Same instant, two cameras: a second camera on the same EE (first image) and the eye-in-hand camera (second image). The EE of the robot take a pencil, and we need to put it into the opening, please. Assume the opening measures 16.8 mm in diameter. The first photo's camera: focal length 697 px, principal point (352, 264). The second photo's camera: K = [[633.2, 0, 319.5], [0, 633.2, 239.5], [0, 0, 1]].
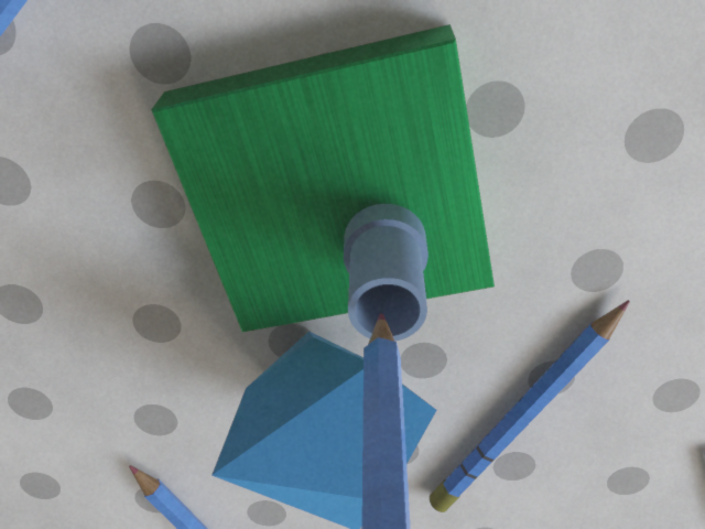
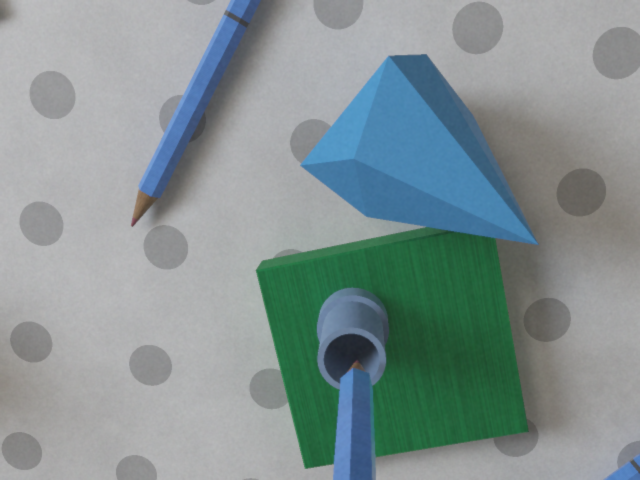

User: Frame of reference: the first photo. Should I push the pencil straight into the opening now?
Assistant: Yes. It's lined up and straight, so guide it straight in.
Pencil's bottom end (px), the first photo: (381, 315)
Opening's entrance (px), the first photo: (387, 311)
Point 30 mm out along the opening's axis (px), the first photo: (390, 391)
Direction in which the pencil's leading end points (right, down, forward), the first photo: [0.02, -0.54, 0.84]
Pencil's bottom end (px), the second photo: (357, 362)
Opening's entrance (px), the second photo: (351, 360)
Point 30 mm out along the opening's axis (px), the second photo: (349, 406)
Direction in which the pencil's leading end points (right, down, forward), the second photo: [0.06, -0.20, 0.98]
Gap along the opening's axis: 1.6 mm
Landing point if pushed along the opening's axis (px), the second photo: (357, 359)
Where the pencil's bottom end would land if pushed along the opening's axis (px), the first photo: (381, 311)
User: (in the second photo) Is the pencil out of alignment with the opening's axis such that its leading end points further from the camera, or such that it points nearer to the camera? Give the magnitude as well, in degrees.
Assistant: 0°
